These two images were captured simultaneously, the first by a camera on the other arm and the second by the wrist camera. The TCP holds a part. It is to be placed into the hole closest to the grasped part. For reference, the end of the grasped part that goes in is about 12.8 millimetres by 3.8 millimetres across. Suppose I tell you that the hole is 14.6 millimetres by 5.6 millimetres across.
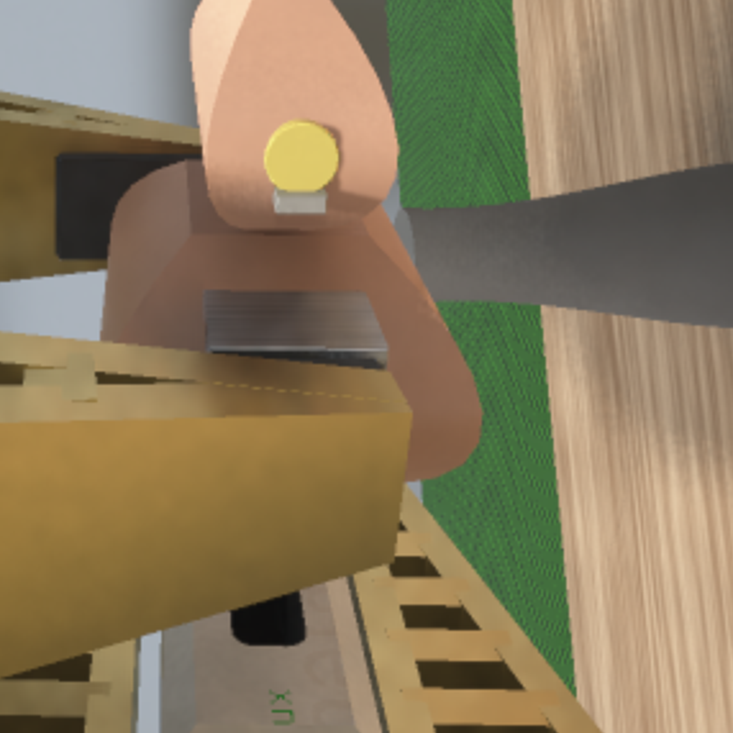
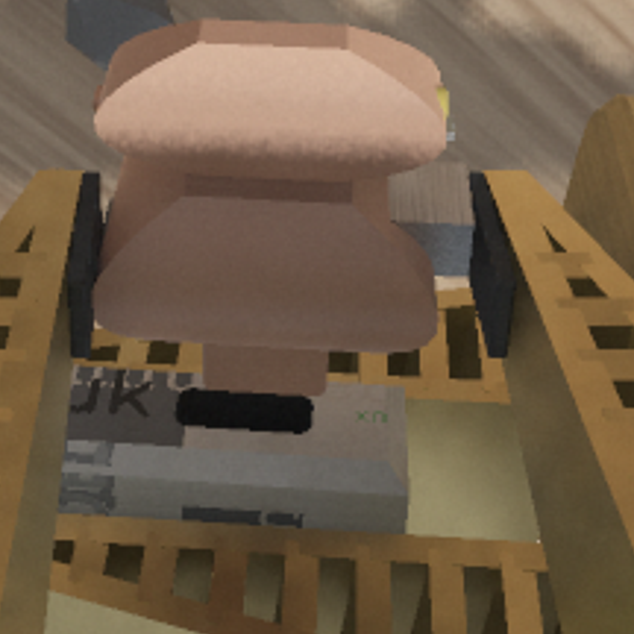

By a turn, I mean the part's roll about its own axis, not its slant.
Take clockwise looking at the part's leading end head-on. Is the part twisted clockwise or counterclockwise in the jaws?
Counterclockwise
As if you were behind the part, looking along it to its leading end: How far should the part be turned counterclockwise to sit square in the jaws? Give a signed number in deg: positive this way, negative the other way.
5
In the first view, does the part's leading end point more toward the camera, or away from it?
Away
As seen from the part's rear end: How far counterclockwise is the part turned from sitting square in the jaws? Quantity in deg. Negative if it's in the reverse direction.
-5
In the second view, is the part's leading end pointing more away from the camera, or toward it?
Away
